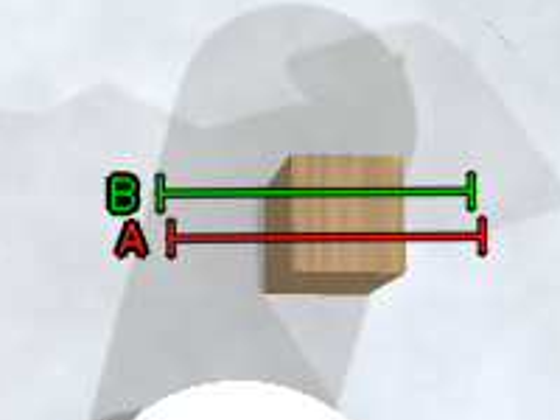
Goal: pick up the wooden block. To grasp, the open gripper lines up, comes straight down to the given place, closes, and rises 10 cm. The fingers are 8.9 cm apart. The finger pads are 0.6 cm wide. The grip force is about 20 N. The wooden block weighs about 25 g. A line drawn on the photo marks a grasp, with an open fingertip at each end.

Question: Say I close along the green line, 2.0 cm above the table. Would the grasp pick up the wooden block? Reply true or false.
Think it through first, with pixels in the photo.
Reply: Open fingertips: [160, 193] and [471, 191]
Way in: clear.
The fingers overlap it by 2.3 cm from their tips.
Width at the pads: 2.9 cm
Once gripped, the pads press on it head-on.
Weight: about 25 g
Center of mass: [330, 228], 1.1 cm horizontally from the middle of where it's gripped
The pads can hold that.
Answer: true
